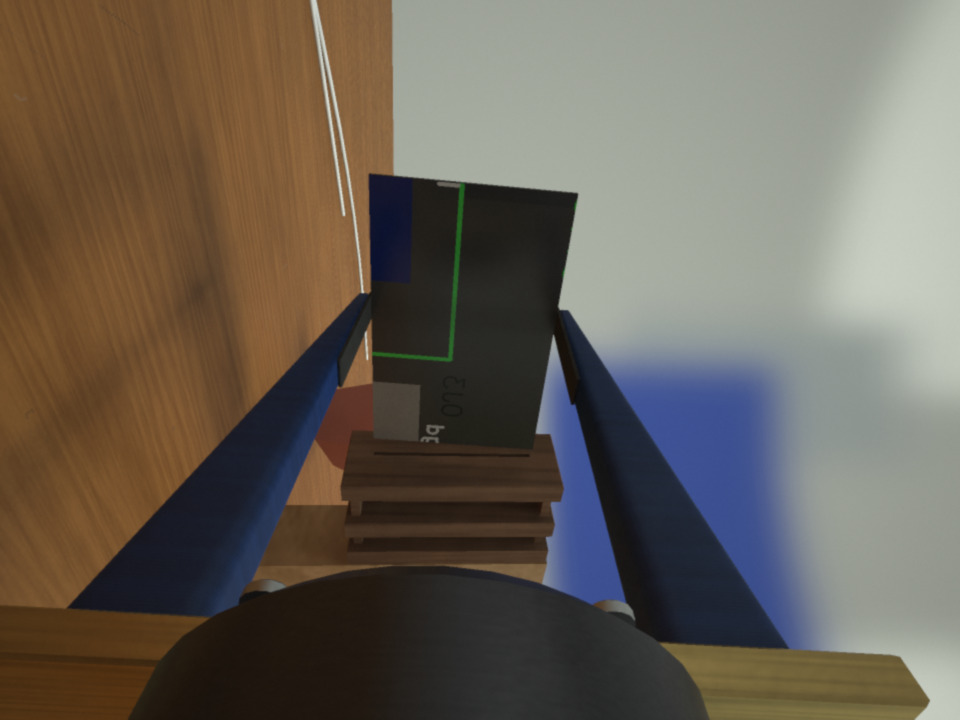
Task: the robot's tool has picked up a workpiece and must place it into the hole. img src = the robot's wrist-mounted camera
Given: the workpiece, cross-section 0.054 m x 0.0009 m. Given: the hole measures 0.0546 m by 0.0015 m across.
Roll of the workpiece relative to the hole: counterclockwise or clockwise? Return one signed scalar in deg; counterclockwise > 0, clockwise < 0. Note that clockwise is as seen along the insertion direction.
-4

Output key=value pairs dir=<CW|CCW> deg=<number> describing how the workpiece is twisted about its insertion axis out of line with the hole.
dir=CW deg=4

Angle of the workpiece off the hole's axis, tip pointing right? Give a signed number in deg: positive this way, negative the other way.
0

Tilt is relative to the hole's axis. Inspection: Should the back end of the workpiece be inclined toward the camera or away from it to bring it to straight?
The back end should be inclined 4° toward the camera.

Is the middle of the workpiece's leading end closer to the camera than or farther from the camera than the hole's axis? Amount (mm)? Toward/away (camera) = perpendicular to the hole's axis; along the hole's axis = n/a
2 mm closer

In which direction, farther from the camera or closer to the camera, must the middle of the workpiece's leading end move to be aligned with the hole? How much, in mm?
2 mm farther

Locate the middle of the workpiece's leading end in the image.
(453, 443)

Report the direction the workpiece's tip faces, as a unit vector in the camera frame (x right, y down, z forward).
[-0.09, 0.86, 0.50]

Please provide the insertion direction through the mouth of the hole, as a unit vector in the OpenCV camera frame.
[-0.09, 0.82, 0.56]

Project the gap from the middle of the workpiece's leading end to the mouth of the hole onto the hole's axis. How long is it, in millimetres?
7 mm

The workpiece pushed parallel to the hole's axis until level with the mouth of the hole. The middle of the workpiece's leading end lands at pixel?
(452, 458)
